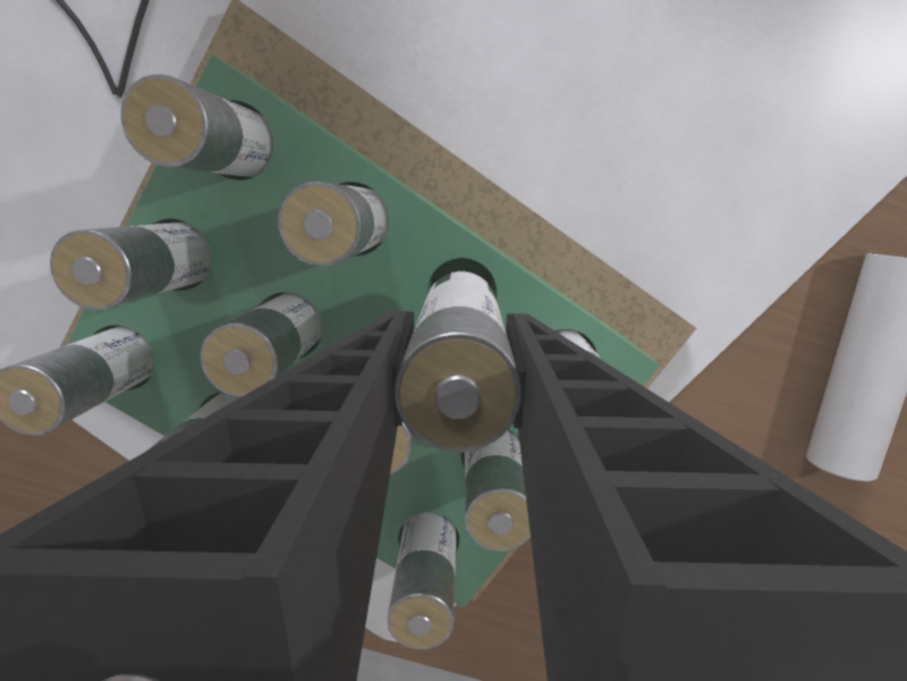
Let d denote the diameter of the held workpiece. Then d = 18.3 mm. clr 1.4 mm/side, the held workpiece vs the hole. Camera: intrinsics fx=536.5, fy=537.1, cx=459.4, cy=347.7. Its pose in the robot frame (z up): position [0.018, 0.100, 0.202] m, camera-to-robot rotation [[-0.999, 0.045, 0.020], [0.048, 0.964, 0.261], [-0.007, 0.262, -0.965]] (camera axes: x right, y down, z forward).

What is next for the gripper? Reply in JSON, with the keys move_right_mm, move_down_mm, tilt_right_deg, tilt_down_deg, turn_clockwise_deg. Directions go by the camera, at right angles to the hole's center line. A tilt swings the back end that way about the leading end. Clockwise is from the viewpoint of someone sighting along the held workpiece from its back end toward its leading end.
{"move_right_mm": 0.1, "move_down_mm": 0.0, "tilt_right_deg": 0, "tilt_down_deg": 0, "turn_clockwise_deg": 0}
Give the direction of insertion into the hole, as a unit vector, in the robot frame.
[0.00, 0.00, -1.00]
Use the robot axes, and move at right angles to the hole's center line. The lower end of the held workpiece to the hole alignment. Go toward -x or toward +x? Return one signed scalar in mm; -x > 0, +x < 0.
0.1
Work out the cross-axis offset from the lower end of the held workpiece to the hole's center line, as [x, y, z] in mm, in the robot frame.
[-0.1, 0.0, 0.0]
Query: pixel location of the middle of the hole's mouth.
[461, 293]
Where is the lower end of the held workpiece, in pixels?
[461, 306]
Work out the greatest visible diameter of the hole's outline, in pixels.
70
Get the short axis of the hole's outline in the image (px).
69
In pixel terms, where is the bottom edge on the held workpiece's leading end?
[461, 341]
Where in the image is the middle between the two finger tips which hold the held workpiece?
[459, 337]
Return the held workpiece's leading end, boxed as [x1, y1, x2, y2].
[426, 271, 496, 340]
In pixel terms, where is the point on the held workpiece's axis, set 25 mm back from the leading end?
[460, 329]
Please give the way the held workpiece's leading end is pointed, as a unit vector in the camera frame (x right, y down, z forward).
[0.01, -0.27, 0.96]
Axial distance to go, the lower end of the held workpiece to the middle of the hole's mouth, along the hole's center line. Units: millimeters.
Hard to tell from nearly end-on: about 12 to 29 mm. A side view would help.
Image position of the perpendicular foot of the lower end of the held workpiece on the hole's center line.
[461, 306]
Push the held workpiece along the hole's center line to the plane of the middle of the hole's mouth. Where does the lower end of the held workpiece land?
[461, 293]
